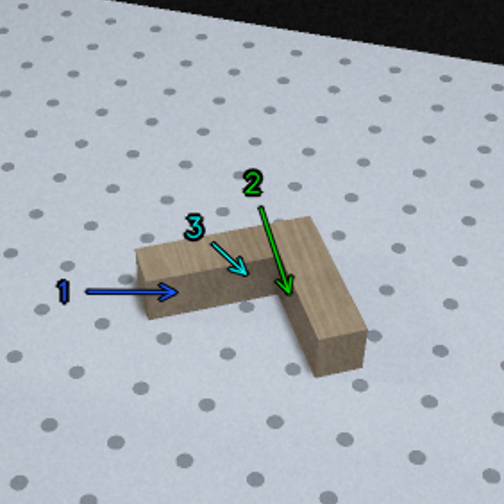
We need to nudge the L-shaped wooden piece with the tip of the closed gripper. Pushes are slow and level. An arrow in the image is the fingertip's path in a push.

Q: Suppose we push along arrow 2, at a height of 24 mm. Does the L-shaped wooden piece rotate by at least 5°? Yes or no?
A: Yes
